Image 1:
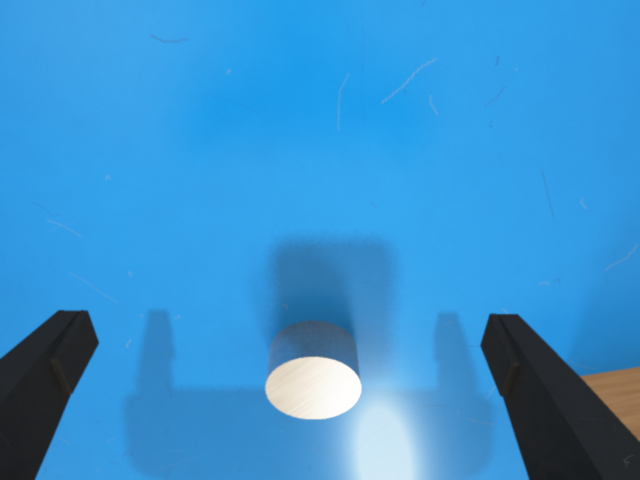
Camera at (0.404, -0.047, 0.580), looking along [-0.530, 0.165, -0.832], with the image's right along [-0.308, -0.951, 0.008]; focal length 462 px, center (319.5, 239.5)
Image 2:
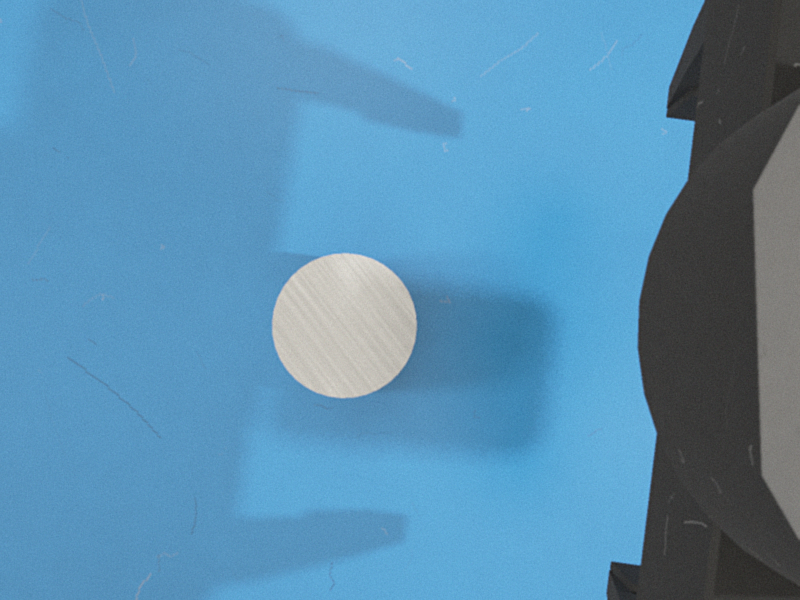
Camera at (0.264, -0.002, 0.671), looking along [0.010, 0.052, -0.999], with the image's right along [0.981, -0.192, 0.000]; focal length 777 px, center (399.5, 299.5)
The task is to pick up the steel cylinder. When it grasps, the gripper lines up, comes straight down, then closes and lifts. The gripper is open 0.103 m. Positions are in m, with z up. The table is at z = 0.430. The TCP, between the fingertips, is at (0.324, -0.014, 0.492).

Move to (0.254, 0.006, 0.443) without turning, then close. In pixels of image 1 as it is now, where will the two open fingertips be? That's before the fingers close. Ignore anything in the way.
(189, 368) and (424, 369)

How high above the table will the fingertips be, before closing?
0.013 m

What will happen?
It's held firmly, and lifts cleanly.

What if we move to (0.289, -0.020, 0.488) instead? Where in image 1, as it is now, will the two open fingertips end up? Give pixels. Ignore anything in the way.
(181, 391) and (514, 393)

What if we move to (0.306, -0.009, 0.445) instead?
(162, 273) and (440, 275)

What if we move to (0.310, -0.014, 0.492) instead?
(125, 360) and (492, 363)

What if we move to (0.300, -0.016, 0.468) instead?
(171, 322) and (479, 324)

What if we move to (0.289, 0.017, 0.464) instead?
(105, 358) and (388, 360)

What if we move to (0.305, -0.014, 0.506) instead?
(114, 416) and (509, 418)
